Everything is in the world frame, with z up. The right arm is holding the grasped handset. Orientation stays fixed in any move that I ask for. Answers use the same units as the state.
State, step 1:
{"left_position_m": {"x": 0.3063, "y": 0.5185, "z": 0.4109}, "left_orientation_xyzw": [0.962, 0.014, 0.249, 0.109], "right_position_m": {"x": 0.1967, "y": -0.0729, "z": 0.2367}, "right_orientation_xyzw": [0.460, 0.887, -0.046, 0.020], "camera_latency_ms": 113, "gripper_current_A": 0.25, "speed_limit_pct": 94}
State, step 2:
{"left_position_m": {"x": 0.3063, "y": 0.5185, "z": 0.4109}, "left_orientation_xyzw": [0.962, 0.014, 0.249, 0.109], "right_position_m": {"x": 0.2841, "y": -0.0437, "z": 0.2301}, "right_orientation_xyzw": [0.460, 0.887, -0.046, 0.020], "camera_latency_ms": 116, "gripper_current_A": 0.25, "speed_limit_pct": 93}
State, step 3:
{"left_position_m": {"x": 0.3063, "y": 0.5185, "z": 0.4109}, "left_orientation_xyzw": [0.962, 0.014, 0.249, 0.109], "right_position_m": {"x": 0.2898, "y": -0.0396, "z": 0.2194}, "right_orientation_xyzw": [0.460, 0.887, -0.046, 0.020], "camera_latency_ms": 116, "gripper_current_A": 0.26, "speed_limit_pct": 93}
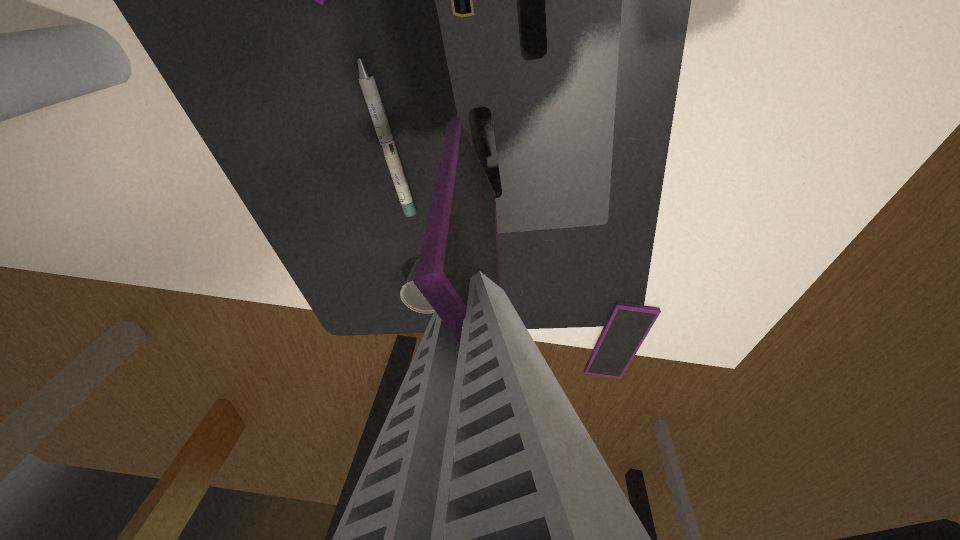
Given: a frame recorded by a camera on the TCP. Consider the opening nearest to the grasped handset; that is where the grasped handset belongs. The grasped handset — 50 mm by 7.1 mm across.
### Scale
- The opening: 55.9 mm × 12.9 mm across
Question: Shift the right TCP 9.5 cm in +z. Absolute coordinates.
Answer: {"x": 0.2898, "y": -0.0396, "z": 0.3144}
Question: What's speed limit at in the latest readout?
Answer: 93%
